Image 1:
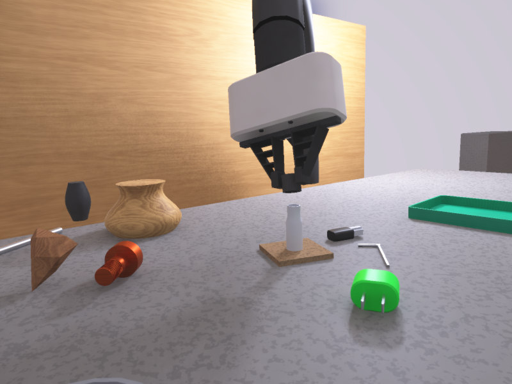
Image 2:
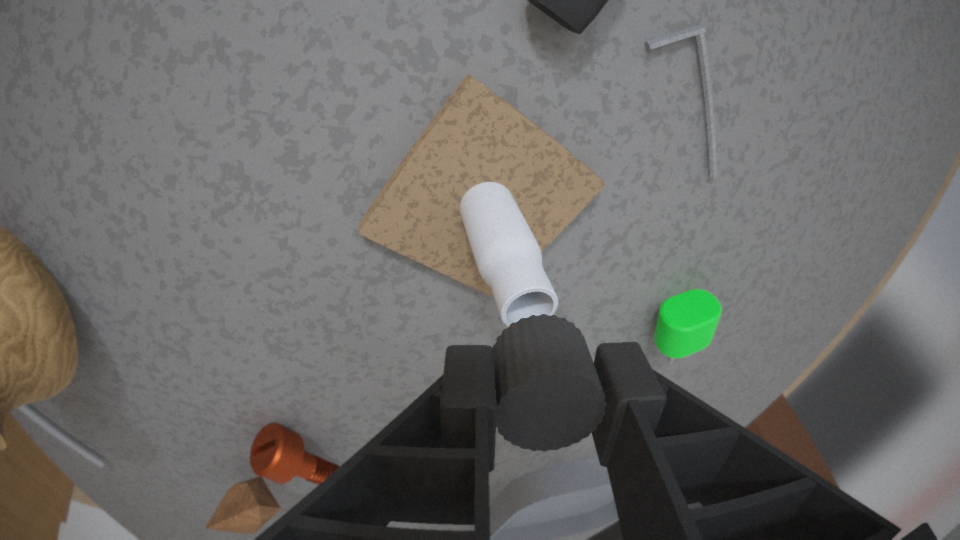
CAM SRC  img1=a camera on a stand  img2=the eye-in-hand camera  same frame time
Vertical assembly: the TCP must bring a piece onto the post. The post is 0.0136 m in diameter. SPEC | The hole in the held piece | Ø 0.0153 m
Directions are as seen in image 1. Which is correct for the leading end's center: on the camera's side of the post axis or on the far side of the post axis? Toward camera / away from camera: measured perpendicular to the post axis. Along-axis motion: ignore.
far side

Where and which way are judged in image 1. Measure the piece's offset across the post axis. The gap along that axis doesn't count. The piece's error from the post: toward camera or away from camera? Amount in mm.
Away from camera, 2 mm.

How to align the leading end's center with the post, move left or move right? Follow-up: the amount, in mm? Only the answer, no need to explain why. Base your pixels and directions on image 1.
1 mm right

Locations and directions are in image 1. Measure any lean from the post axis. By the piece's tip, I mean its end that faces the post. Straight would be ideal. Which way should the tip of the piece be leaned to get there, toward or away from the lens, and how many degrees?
Away from the lens, 18°

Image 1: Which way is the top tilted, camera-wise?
Away from the camera.

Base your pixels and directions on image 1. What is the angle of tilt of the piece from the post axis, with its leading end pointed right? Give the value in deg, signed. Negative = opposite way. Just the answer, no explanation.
3

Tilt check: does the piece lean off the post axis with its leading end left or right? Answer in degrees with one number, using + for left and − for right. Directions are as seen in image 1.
-3
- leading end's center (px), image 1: (292, 191)
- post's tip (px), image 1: (293, 205)
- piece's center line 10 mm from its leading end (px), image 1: (291, 181)
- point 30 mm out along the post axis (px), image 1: (293, 175)
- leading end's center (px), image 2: (539, 354)
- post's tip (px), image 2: (530, 309)
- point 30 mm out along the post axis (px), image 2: (576, 424)
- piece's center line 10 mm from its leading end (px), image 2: (545, 387)
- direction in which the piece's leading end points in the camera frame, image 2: [0.00, -0.43, 0.90]
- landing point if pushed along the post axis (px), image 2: (521, 307)
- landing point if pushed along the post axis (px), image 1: (292, 204)
